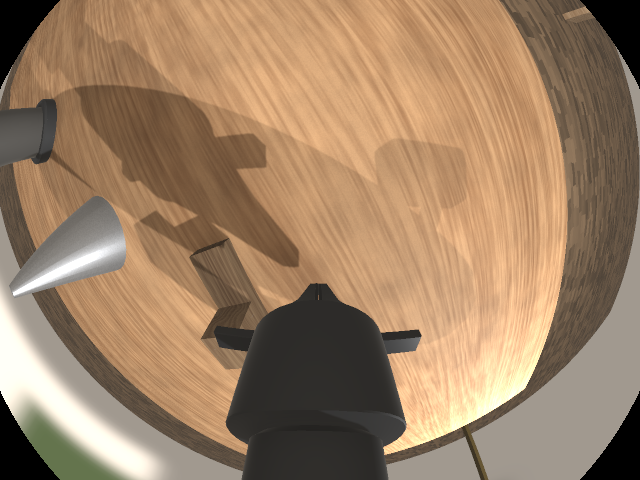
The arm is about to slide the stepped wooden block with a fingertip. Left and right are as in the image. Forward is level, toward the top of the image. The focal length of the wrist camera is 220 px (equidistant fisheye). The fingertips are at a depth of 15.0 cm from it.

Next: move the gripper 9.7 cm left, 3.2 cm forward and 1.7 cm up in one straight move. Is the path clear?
Yes

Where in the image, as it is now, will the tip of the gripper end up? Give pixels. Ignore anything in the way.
(171, 256)

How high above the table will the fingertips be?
3.1 cm
